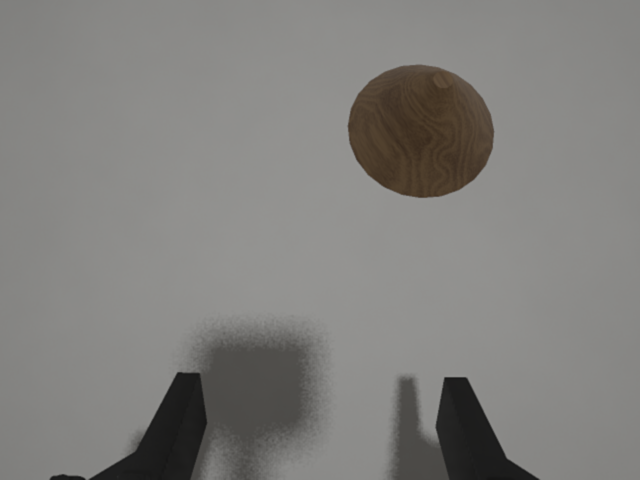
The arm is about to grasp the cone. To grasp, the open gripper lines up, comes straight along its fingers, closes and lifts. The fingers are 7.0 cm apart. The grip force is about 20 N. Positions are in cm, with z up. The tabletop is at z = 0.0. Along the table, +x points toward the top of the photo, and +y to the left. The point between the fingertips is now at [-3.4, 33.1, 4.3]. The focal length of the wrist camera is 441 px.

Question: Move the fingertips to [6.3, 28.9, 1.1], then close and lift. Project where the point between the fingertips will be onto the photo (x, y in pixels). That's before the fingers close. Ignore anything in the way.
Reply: [419, 144]

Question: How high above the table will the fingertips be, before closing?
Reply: 1.1 cm

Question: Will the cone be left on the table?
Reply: Yes
